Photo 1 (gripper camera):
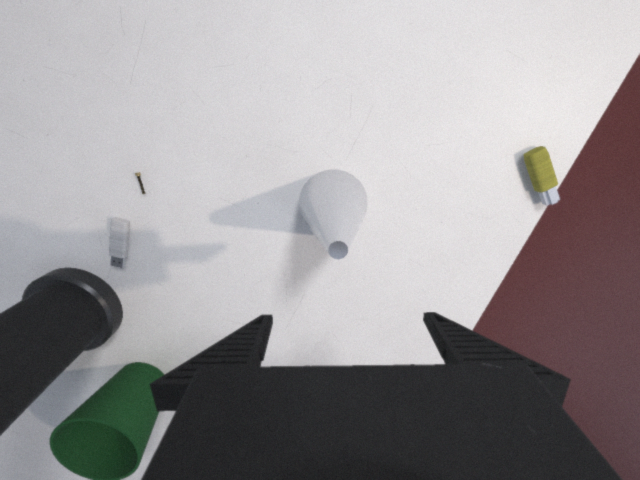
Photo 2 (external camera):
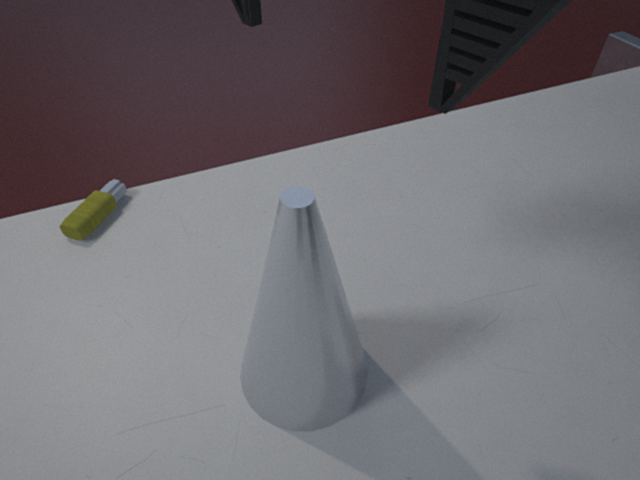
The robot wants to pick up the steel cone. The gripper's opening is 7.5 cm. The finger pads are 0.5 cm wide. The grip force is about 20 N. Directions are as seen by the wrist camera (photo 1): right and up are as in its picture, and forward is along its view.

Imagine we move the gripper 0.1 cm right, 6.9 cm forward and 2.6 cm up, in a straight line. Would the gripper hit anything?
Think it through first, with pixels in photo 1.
Path of the gripper's tip: (347, 317) to (340, 258)
Height above the table: 15.4 cm to 8.0 cm
Nothing is in the way.
Answer: No.

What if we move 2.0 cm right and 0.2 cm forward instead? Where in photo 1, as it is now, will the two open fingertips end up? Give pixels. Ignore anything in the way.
(313, 317) and (462, 315)

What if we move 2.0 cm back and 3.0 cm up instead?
(266, 260) and (437, 257)

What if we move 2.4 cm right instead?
(321, 318) and (471, 316)

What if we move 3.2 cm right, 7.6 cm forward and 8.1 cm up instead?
(331, 183) and (433, 181)

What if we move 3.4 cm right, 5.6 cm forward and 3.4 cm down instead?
(335, 348) and (446, 346)

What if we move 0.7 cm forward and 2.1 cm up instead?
(274, 275) and (418, 272)

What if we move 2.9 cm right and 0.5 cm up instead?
(330, 308) and (481, 306)
